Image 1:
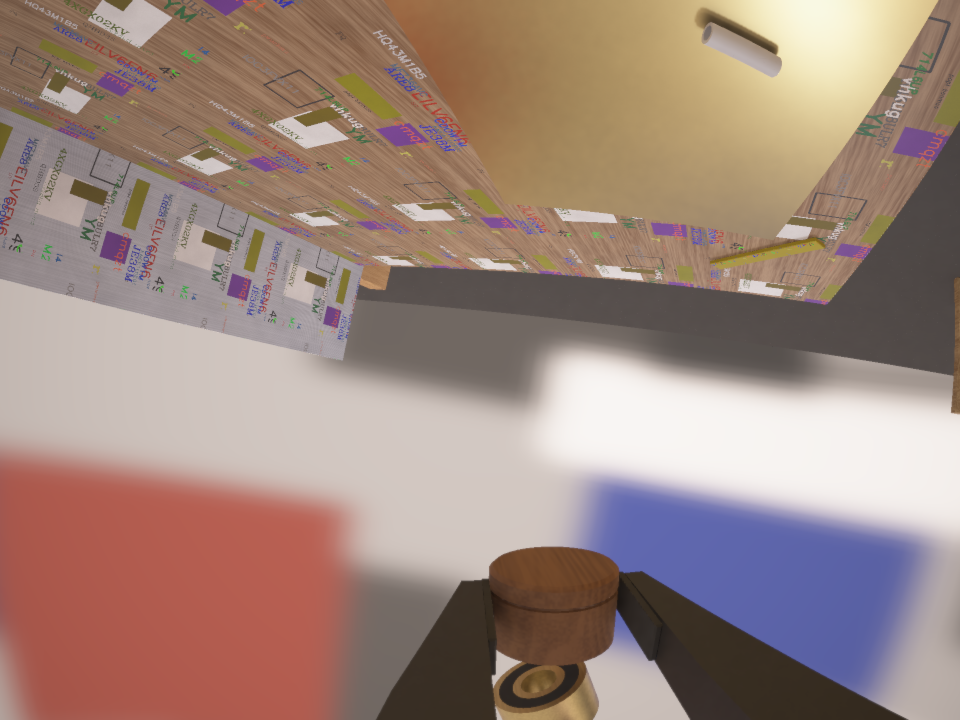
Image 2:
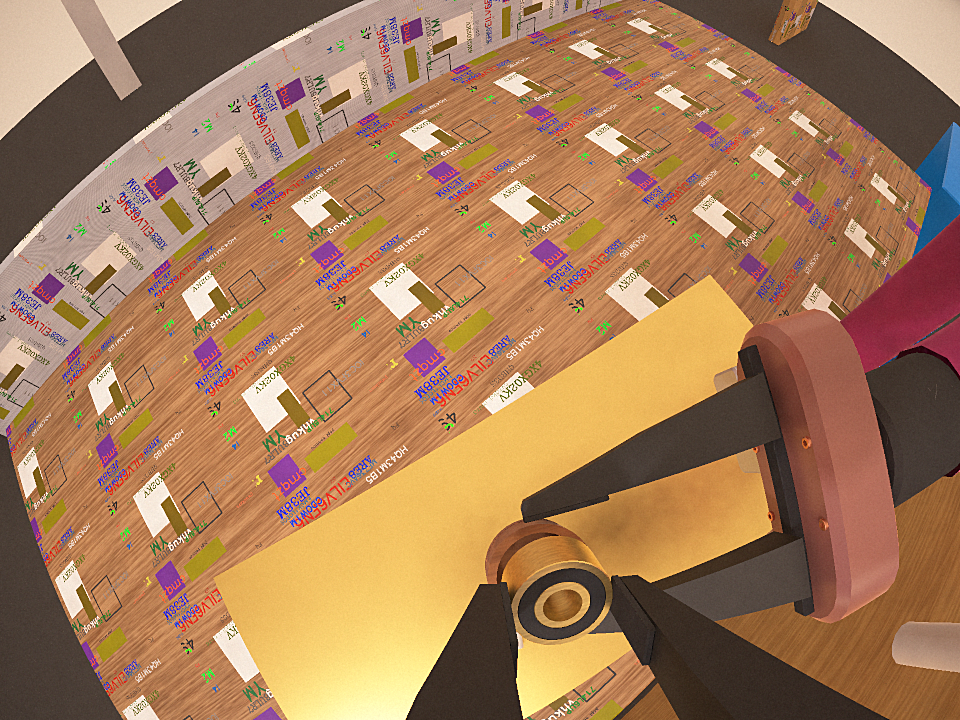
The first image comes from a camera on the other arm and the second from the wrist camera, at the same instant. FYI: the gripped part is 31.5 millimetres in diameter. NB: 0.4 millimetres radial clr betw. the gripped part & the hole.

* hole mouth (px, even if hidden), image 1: (550, 634)
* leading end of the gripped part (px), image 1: (538, 681)
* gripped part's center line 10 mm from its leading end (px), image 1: (547, 702)
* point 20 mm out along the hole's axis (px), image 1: (547, 685)
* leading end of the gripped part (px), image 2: (550, 578)
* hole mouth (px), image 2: (542, 576)
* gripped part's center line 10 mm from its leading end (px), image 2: (558, 595)
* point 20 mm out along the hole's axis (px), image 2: (551, 589)
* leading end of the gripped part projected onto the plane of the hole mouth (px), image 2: (541, 567)
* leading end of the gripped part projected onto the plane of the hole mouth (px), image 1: (541, 635)
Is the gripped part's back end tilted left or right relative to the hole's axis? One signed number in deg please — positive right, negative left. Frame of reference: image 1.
20
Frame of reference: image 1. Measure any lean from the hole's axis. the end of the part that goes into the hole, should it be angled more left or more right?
right
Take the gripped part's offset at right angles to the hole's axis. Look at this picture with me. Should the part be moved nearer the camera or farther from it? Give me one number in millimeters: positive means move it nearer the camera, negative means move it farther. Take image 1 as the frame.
-1.2 mm
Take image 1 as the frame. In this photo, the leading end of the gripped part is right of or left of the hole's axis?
left
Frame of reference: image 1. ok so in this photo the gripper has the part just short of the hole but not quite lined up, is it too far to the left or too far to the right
too far to the left
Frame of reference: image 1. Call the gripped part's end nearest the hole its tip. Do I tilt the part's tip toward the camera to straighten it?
No.
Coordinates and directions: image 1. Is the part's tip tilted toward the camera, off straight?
Yes.
